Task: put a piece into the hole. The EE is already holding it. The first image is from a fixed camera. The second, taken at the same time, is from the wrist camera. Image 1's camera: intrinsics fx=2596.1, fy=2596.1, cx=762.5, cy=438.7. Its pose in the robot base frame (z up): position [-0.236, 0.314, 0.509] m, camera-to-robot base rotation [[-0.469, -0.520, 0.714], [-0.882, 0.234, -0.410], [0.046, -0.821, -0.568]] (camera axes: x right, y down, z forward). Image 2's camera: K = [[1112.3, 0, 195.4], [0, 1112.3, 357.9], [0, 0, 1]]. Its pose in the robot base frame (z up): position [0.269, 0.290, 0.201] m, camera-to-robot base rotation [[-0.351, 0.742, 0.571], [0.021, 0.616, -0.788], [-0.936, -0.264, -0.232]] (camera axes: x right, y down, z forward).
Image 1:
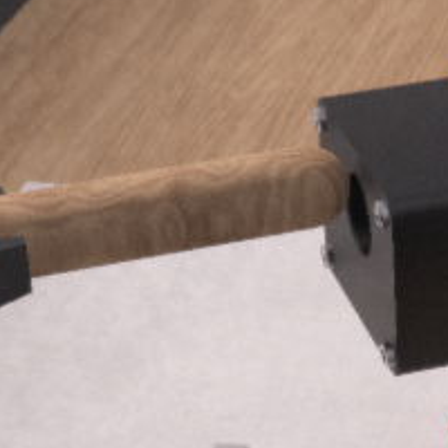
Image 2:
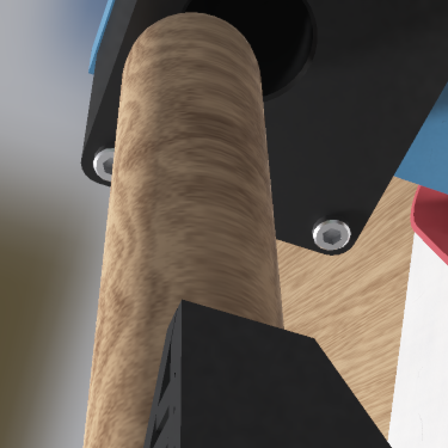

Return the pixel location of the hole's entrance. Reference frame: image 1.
(357, 213)
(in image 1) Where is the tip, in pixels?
(347, 180)
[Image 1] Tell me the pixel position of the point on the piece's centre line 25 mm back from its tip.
(253, 196)
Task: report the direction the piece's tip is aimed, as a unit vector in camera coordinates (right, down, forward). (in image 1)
[0.91, -0.20, 0.37]
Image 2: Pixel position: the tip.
(191, 53)
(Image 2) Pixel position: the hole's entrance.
(245, 40)
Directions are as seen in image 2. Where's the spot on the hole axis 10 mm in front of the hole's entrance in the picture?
(248, 68)
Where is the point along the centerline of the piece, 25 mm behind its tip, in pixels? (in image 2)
(191, 130)
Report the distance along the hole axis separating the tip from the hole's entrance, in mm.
1.1
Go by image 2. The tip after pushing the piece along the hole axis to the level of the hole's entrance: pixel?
(191, 50)
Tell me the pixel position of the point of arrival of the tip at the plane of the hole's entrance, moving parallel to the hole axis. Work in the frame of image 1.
(351, 179)
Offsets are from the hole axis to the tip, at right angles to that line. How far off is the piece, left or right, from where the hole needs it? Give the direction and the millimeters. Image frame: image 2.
8.9 mm left
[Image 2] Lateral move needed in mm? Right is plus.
8.9 mm
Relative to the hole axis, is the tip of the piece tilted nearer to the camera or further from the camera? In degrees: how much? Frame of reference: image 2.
0°
